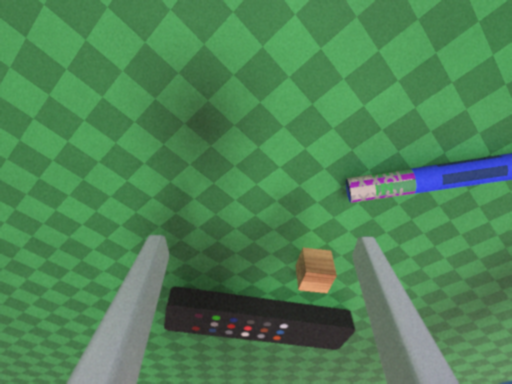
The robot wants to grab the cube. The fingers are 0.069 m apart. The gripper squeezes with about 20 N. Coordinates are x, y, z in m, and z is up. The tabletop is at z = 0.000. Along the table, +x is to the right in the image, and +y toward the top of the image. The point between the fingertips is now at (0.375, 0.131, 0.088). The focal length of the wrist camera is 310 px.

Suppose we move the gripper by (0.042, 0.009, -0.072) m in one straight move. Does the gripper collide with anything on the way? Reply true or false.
false

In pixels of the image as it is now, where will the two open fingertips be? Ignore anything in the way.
(274, 128) and (405, 129)

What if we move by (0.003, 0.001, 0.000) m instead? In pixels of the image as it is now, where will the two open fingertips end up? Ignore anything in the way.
(174, 242) and (363, 244)
